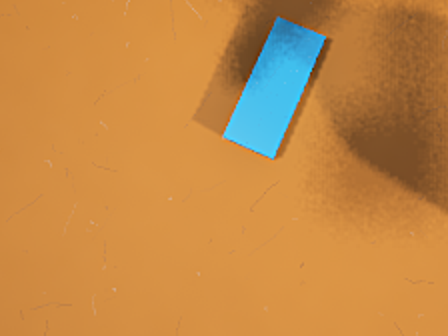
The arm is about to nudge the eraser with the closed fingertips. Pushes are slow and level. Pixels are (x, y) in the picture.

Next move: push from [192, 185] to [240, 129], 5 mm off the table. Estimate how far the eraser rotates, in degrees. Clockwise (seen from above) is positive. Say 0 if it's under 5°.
0
